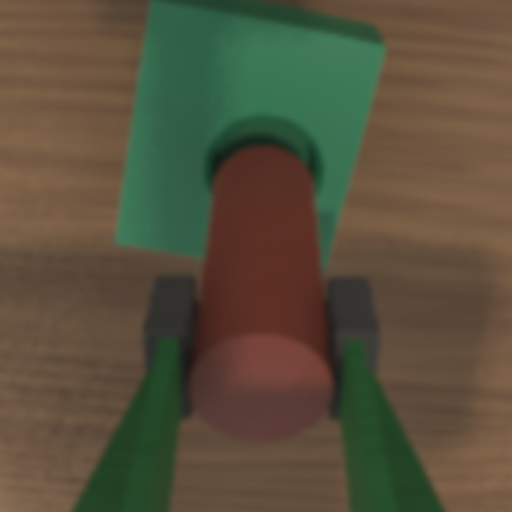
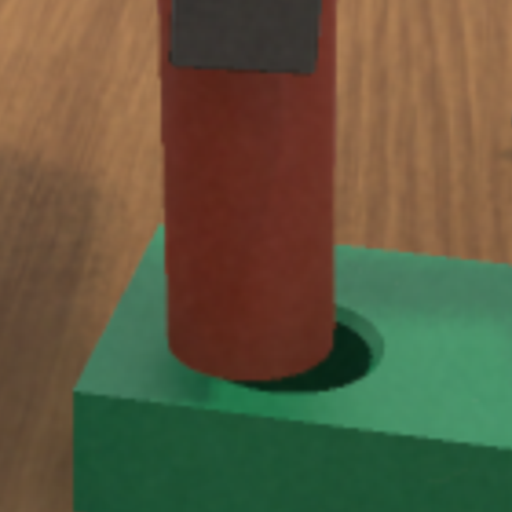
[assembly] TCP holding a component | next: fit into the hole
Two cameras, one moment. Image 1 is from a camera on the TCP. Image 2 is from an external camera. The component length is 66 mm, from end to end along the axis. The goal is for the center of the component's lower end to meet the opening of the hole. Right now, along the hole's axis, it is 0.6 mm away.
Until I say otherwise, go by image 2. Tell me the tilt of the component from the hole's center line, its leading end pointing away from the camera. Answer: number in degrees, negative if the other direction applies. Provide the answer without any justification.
0
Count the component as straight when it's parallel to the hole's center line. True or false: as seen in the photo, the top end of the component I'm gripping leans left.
True
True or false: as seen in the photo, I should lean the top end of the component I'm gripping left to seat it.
False
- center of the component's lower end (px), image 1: (263, 192)
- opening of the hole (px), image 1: (263, 170)
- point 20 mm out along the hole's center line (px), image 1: (263, 212)
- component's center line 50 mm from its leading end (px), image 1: (261, 330)
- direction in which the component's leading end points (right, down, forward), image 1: [0.00, -0.54, 0.84]
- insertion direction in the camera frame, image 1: [0.00, -0.51, 0.86]
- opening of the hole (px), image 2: (286, 343)
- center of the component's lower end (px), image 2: (250, 338)
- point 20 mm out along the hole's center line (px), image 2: (292, 208)
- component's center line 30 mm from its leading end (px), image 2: (248, 132)
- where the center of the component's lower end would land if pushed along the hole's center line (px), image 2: (250, 342)
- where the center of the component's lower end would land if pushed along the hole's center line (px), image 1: (263, 191)
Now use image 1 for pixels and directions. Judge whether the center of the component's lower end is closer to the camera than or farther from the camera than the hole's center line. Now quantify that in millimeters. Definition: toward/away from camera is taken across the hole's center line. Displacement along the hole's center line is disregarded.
farther, 5 mm
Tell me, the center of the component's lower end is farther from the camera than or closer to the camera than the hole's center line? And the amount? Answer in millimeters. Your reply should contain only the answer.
farther, 5 mm
